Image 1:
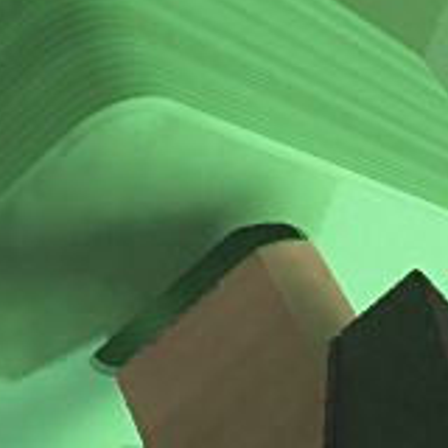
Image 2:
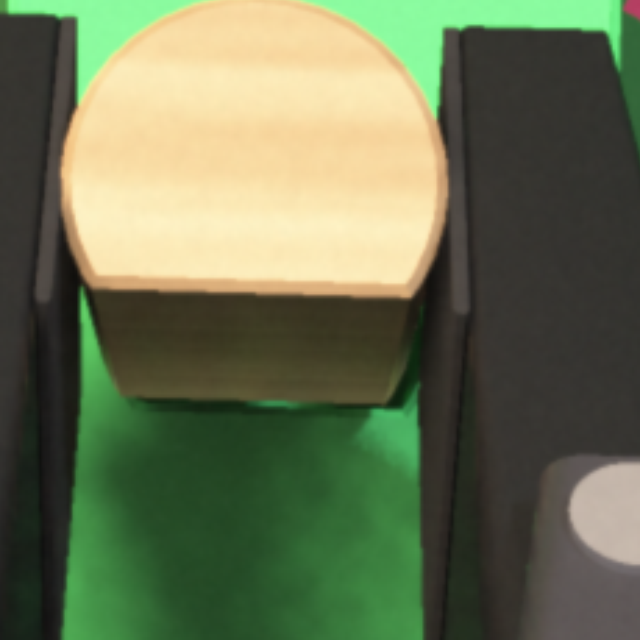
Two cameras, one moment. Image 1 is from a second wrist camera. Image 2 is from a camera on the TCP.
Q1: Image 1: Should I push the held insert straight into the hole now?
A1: No. Swing the held insert's rear end 3° to the left and 6° toward the viewer, pivoting on its leading end. Move the held insert 1 mm to the left. Then guide it straight in.
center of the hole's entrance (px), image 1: (203, 301)
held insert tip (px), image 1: (218, 307)
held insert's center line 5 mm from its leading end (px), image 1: (255, 382)
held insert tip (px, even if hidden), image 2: (255, 310)
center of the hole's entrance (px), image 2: (272, 311)
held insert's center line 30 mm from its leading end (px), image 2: (254, 184)
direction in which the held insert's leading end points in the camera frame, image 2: [0.01, 0.29, 0.96]
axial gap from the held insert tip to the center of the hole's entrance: 1 mm
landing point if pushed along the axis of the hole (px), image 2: (255, 311)
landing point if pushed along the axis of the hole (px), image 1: (212, 293)

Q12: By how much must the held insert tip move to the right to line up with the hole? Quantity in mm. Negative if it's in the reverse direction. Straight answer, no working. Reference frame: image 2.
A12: 1

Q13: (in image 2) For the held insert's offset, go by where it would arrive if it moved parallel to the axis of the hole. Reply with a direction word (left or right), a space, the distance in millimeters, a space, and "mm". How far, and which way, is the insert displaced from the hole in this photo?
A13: left 1 mm
